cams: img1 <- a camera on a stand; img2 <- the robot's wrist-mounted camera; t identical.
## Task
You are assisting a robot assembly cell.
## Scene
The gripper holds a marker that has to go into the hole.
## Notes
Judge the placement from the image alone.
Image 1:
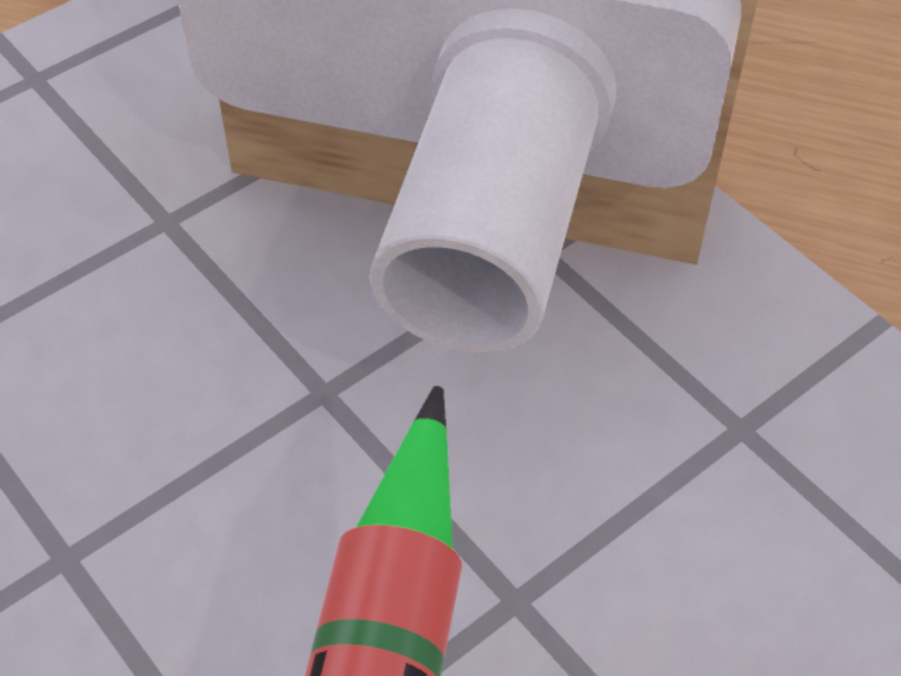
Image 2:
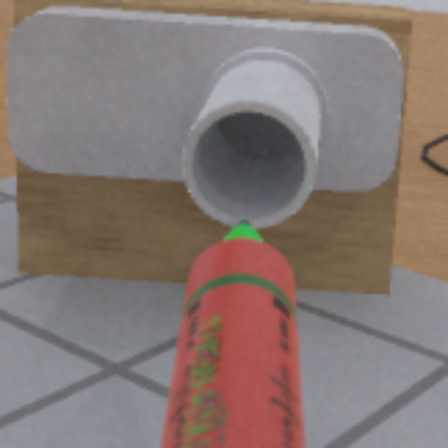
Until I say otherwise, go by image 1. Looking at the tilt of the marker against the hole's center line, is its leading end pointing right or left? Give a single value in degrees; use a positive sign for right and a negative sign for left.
-4
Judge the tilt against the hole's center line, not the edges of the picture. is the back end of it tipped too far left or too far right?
right
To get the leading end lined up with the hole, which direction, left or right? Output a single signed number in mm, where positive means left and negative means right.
+2
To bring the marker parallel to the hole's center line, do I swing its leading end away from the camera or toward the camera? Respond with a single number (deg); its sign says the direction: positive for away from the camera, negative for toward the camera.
+1
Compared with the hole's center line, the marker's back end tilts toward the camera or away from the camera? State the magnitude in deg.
1° away
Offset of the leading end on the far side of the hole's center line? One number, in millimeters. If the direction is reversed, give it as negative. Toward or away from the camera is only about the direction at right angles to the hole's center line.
+8
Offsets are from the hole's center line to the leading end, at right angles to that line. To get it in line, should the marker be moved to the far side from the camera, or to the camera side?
To the camera side, 8 mm.
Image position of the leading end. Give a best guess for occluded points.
[438, 389]
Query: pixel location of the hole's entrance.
[454, 298]
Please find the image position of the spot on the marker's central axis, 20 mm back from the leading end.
[411, 506]
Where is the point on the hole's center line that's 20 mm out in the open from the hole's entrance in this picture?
[419, 405]
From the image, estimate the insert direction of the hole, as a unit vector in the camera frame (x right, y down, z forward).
[0.25, -0.77, 0.59]
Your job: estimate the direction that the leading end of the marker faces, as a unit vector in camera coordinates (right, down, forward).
[0.18, -0.80, 0.57]
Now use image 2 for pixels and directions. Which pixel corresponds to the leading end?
[244, 223]
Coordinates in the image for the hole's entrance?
[248, 166]
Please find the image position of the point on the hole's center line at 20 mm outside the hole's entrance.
[239, 198]
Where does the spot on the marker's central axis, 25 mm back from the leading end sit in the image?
[241, 279]
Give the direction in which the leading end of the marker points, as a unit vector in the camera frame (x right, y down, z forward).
[-0.08, -0.30, 0.95]
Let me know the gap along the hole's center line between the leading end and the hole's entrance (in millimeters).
11
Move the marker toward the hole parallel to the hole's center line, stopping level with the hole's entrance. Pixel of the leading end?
[249, 204]
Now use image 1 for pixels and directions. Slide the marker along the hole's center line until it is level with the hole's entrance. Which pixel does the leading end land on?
[457, 330]
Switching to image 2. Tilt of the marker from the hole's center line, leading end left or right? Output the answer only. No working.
Left
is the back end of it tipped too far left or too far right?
right
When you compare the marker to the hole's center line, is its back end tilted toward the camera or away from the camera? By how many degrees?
1° away
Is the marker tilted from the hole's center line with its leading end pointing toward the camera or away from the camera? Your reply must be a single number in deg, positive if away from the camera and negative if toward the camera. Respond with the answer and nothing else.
-1
